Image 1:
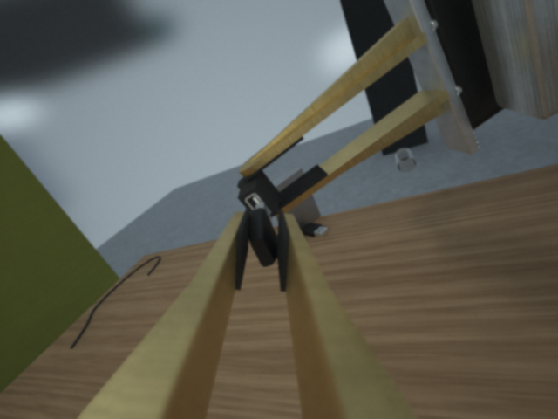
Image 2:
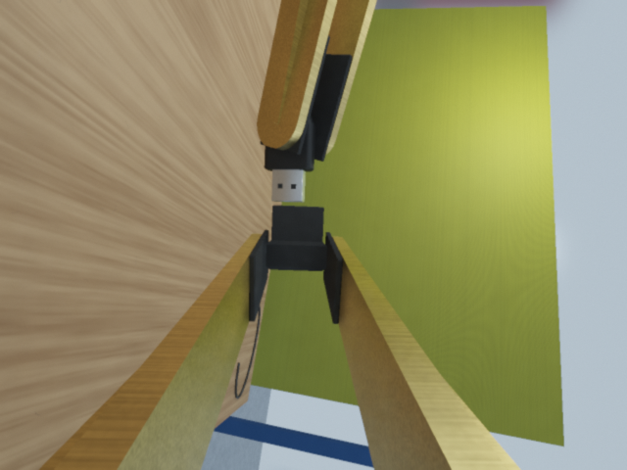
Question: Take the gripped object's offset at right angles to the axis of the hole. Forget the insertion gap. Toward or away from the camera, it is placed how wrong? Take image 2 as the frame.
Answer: Too much toward the camera

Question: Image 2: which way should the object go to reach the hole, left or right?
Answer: right

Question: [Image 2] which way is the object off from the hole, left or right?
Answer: left

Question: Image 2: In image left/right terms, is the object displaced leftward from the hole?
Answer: Yes
